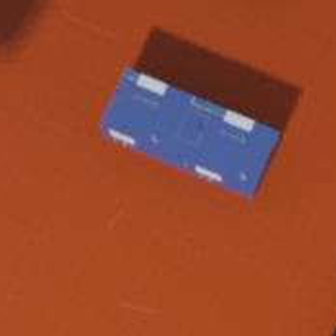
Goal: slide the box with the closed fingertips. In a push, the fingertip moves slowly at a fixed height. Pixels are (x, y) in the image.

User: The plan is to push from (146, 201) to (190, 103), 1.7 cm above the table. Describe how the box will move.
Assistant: It slides, and turns clockwise by about 45° (seen from above).
